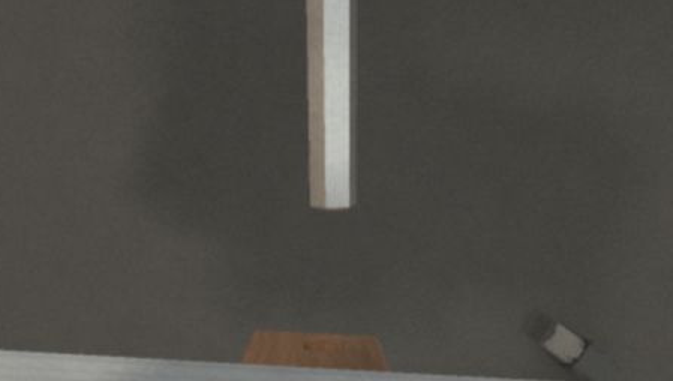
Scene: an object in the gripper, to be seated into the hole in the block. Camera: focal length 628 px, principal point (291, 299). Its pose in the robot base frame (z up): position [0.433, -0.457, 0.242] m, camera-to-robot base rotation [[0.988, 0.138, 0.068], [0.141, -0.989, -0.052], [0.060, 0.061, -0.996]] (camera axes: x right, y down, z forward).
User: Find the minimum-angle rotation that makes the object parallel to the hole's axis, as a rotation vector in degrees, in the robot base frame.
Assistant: [-4, 0, -4]
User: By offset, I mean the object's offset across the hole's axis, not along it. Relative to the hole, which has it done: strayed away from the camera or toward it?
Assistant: toward
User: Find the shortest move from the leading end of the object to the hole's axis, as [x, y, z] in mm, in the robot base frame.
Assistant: [0.1, 0.3, -2.0]
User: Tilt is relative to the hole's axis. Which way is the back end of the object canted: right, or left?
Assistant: It's canted left.
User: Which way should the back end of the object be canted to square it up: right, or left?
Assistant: It should be canted right.
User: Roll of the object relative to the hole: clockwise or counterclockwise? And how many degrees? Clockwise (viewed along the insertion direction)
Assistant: clockwise, 19.3 degrees
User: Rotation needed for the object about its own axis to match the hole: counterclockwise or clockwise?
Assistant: counterclockwise
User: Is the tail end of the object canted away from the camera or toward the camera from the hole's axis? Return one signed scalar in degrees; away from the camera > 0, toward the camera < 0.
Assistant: -4.2
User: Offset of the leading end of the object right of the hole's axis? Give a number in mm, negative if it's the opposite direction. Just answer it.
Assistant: 0
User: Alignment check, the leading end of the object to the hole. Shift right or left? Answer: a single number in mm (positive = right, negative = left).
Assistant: 0
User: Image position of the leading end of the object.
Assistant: (333, 207)
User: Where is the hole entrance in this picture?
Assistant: (324, 346)
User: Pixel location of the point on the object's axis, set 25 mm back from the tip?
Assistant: (331, 16)
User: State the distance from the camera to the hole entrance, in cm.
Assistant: 9.6 cm
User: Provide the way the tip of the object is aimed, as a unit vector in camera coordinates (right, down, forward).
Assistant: [0.03, 0.96, 0.27]
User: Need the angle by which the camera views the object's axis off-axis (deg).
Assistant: 82.3 degrees
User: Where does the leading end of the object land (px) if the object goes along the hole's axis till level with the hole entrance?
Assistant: (325, 350)
